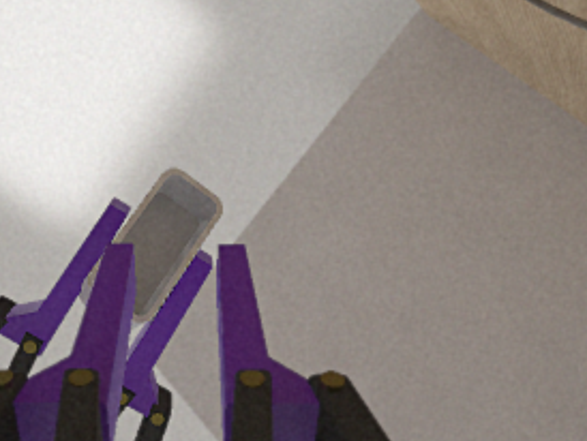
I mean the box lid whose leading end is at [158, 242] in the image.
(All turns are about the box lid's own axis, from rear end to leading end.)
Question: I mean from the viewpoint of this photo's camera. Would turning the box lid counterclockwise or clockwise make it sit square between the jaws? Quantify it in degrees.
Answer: counterclockwise, 5.1 degrees
